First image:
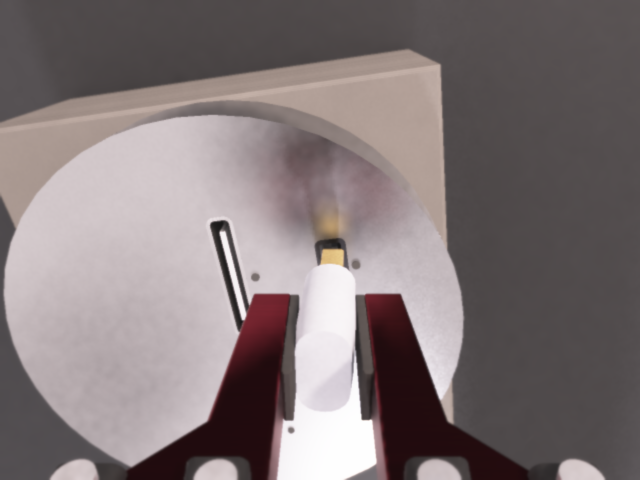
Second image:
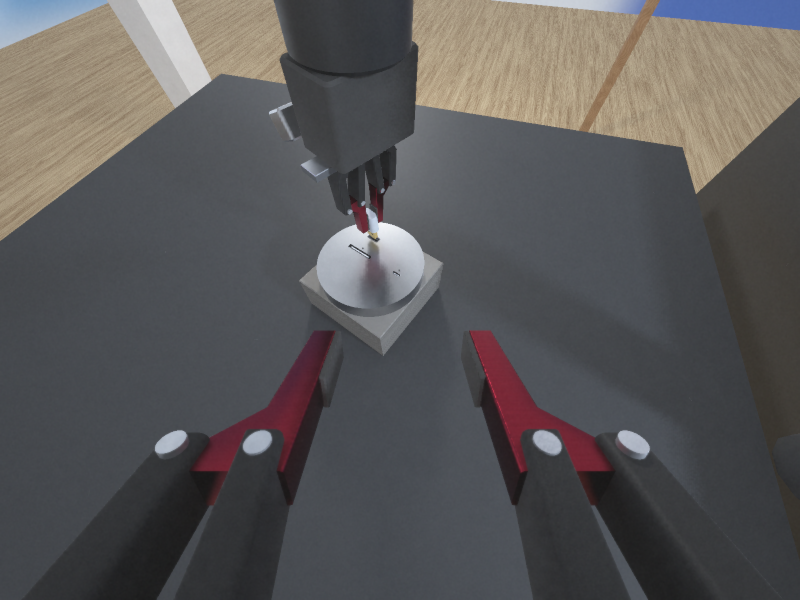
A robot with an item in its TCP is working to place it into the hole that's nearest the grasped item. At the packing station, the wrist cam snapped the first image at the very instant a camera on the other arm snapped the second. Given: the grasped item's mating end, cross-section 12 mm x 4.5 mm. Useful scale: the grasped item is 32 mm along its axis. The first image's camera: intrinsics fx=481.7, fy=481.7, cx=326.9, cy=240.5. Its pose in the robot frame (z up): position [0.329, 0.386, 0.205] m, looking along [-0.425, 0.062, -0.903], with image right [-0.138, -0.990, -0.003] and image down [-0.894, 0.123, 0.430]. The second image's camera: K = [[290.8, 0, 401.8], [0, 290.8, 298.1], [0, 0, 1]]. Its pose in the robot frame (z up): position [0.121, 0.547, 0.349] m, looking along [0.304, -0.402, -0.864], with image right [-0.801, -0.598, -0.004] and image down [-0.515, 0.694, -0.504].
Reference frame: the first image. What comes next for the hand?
Tilt the item's rear end 3 deg right, pivoting on its tip. Roll it 8 deg counterclockwise, as seen from its rear end. Move the item 1 mm away from the camera. Then guide it straight in.
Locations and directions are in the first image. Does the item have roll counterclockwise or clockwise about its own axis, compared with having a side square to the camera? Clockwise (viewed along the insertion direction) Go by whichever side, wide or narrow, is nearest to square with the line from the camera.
counterclockwise
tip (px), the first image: [333, 273]
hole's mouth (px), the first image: [333, 267]
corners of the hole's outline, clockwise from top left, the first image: [319, 244], [340, 242], [347, 289], [326, 291]
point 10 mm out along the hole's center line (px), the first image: [333, 290]
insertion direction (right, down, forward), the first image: [0.00, -0.43, 0.90]
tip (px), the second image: [372, 235]
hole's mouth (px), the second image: [373, 238]
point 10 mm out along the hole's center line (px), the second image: [372, 231]
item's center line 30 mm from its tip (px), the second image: [368, 215]
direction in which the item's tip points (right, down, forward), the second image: [0.04, 0.46, 0.89]
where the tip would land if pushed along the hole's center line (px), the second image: [373, 237]
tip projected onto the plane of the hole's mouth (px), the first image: [332, 264]
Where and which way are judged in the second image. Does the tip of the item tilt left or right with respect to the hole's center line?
right
